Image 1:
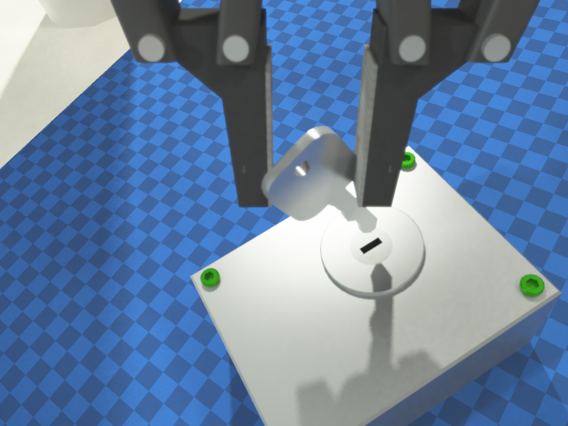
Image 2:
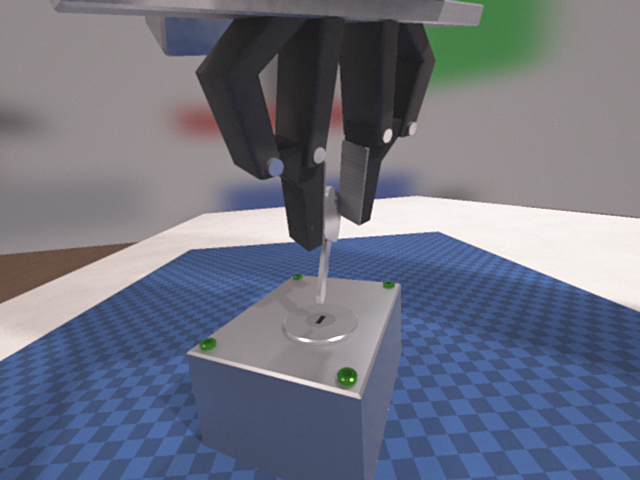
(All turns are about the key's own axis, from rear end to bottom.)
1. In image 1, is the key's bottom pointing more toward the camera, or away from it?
away
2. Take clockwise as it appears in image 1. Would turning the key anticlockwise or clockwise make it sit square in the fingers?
clockwise
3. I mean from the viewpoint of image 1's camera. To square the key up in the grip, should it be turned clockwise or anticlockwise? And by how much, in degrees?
clockwise, 35°
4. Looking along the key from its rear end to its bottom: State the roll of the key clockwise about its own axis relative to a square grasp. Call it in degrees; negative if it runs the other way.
-35
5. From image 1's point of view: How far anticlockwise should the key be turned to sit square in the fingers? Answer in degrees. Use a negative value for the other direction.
-35
